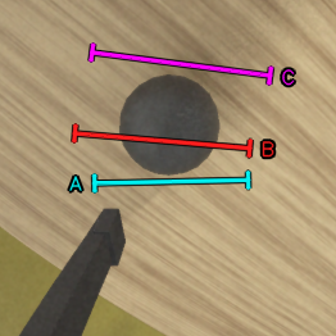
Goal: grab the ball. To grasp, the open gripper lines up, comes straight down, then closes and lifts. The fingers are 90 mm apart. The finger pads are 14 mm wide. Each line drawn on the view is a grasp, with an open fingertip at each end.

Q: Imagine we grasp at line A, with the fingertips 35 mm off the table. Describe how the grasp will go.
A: A finger catches its edge, and pushes it aside.
